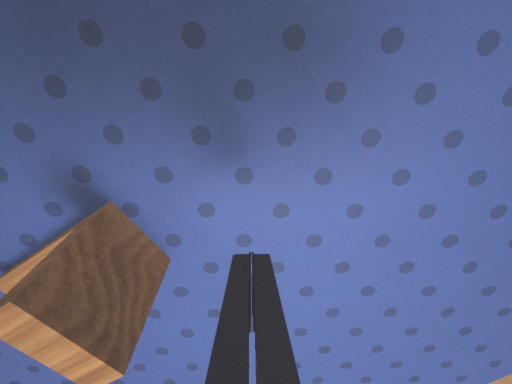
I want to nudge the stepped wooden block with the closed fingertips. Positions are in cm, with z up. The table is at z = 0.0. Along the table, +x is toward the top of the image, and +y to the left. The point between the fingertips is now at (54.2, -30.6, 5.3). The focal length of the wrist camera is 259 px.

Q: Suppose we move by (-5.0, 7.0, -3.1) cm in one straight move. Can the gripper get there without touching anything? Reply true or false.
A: false

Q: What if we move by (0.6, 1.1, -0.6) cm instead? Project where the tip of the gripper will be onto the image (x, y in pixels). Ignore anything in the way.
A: (220, 238)

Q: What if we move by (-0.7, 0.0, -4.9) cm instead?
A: (250, 208)
